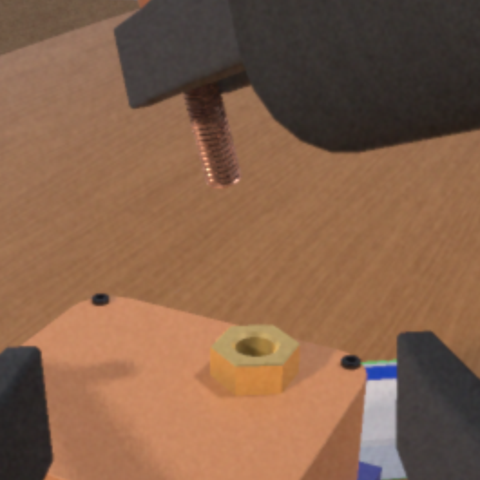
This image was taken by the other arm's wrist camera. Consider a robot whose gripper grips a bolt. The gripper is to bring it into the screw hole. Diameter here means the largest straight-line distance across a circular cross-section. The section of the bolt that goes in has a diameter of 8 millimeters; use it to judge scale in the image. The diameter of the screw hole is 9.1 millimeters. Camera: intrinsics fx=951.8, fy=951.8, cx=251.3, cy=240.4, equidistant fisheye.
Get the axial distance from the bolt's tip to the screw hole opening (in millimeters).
36
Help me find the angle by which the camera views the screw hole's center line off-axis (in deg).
59
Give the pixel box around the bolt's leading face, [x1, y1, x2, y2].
[207, 171, 241, 189]
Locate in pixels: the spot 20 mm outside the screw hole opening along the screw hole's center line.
[257, 263]
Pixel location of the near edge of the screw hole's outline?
[255, 354]
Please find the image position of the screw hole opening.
[255, 344]
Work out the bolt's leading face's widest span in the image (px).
36
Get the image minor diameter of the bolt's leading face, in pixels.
16
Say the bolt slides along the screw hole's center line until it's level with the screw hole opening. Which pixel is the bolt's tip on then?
[223, 328]
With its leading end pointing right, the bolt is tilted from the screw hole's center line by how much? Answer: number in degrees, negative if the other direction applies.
+13
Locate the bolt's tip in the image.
[224, 180]
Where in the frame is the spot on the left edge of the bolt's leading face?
[207, 183]
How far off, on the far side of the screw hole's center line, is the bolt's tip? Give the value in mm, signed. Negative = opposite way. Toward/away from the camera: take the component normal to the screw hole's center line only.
+7
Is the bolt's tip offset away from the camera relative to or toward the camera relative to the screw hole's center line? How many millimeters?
7 mm away
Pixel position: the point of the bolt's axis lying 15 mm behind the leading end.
[208, 117]
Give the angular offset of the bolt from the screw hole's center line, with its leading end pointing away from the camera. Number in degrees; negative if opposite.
+6
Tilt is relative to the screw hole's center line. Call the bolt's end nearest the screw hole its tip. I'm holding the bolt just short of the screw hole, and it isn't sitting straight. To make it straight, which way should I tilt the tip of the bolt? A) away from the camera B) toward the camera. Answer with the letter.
B
